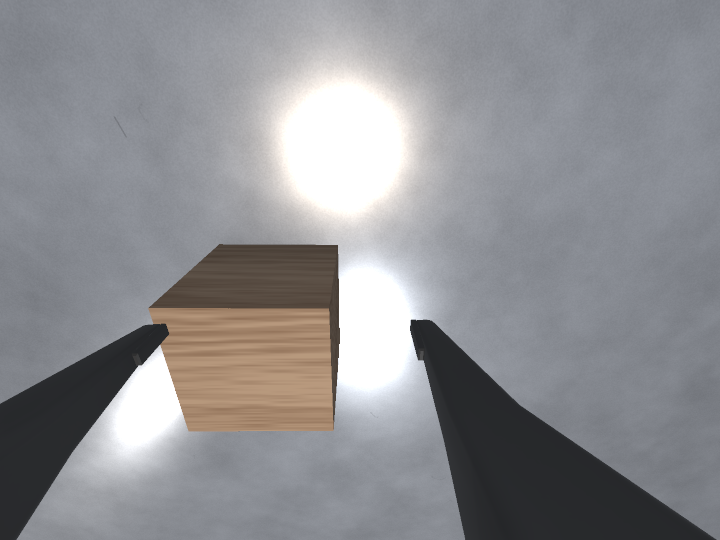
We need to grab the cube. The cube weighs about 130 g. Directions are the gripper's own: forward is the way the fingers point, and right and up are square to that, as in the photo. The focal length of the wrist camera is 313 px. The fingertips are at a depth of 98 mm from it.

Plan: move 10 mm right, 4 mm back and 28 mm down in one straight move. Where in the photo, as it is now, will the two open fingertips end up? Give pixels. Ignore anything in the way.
(214, 402) and (435, 398)

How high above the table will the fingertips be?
70 mm

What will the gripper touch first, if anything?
Nothing
